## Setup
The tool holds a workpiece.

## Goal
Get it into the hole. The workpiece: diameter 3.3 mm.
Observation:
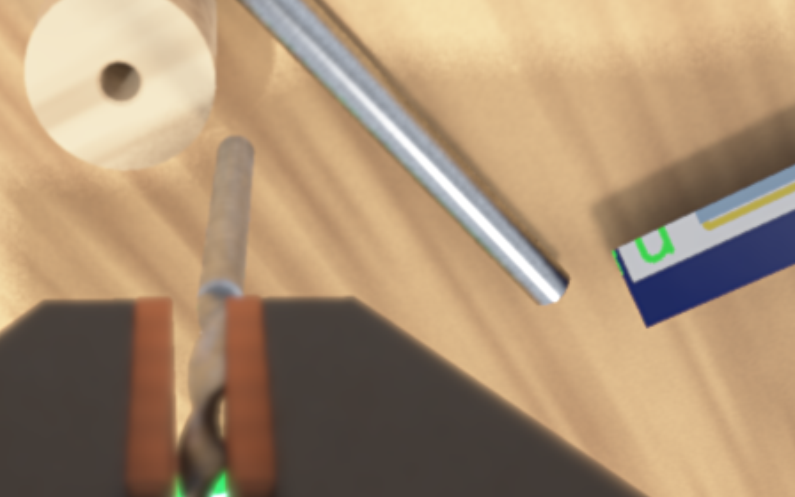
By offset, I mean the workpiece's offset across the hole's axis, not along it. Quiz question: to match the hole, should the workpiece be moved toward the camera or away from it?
Toward it
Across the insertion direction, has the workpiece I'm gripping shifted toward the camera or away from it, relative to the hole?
It has shifted away from the camera.
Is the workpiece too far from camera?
Yes
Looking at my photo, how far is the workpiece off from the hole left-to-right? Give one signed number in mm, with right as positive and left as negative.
+11 mm
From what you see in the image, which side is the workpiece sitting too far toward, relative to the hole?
The right
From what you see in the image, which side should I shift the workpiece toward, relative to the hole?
The left
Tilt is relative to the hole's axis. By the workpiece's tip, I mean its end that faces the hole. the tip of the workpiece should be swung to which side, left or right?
left
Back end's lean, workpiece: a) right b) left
b
